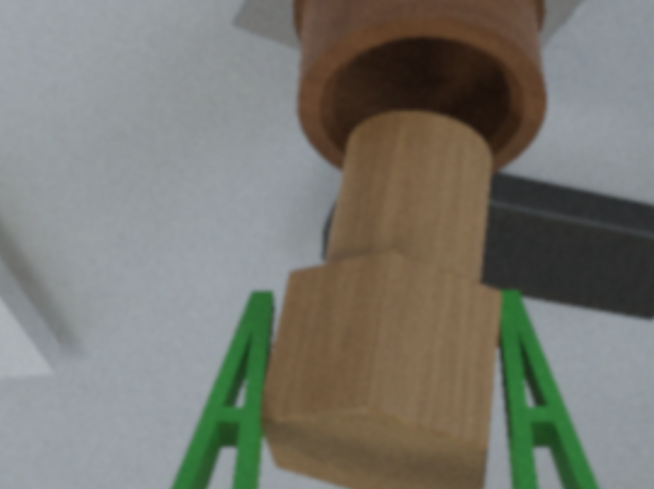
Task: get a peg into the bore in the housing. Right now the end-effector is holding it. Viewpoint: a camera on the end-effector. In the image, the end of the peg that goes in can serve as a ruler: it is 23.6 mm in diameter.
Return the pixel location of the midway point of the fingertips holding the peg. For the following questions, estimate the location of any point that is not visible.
[385, 300]
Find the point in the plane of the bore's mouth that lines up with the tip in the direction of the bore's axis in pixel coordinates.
[418, 141]
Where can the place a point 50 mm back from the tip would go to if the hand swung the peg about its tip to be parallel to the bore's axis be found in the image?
[427, 440]
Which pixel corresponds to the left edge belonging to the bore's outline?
[331, 114]
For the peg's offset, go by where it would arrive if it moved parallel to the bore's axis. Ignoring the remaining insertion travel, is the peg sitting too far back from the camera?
Yes.
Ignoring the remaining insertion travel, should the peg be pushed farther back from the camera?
No.
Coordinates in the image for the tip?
[419, 155]
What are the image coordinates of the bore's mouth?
[421, 111]
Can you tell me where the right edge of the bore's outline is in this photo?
[512, 109]
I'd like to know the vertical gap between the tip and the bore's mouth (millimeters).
3.1 mm
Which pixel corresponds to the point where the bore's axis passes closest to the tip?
[422, 126]
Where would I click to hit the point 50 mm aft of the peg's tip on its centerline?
[375, 451]
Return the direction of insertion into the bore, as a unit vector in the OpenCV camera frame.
[0.00, -0.75, 0.66]
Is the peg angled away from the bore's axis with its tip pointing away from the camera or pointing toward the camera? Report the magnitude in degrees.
Toward, 5°
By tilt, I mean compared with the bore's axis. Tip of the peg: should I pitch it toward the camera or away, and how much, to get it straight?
Away, 5°
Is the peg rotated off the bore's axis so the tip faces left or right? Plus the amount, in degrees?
Right, 8°
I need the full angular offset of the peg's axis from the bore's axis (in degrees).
10°
